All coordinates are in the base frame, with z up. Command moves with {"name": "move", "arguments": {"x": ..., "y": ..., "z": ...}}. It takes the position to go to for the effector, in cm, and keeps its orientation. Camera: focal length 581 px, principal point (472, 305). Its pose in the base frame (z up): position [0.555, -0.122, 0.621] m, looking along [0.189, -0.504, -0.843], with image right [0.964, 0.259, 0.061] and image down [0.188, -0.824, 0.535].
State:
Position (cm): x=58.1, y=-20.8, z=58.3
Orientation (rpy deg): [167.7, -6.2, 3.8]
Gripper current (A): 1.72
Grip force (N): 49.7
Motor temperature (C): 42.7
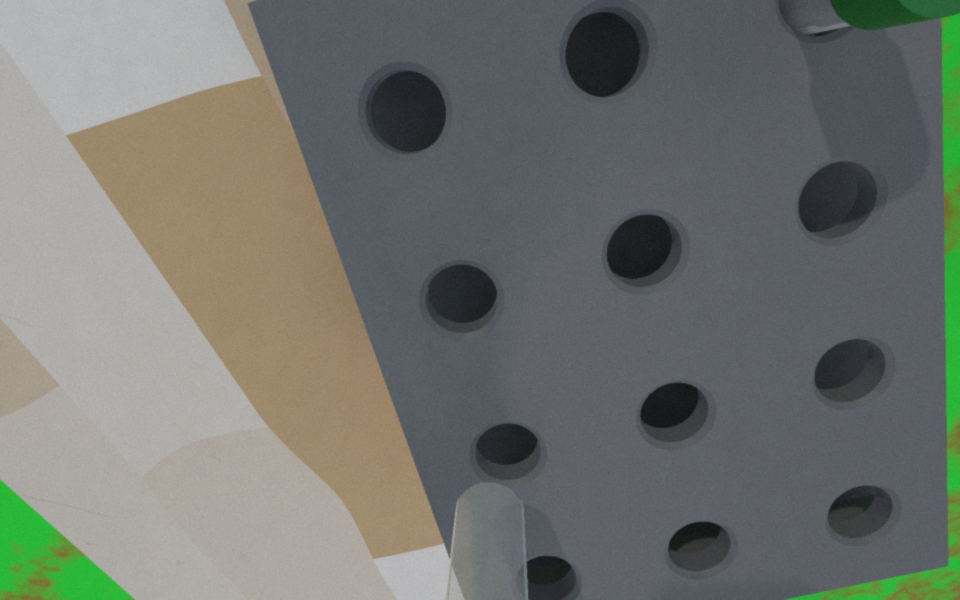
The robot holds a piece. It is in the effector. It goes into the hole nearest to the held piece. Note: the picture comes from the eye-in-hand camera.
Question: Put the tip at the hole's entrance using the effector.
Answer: {"name": "move", "arguments": {"x": 58.6, "y": -20.8, "z": 56.9}}
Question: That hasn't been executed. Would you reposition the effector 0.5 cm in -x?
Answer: {"name": "move", "arguments": {"x": 57.6, "y": -20.8, "z": 58.3}}
